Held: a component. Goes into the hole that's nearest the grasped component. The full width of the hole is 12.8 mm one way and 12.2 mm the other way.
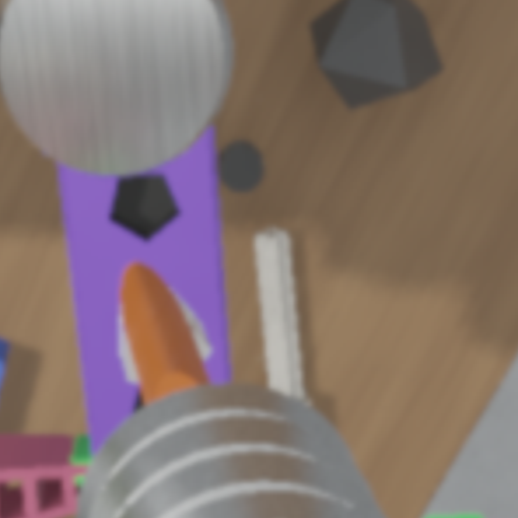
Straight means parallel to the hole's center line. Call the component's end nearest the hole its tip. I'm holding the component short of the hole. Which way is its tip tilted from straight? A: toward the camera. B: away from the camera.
A
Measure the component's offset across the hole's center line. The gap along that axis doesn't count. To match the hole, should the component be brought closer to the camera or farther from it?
Farther
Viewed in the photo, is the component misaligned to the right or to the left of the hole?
Right
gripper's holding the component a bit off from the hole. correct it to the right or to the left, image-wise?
to the left
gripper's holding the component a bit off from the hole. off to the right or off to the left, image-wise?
to the right
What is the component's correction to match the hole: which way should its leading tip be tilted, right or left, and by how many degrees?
Right, 7 degrees
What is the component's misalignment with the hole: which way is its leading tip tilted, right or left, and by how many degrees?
Left, 7 degrees
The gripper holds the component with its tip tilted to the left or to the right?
The tip is tilted to the left.
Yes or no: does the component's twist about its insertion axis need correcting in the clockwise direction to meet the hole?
Yes
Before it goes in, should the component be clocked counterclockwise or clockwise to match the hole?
clockwise
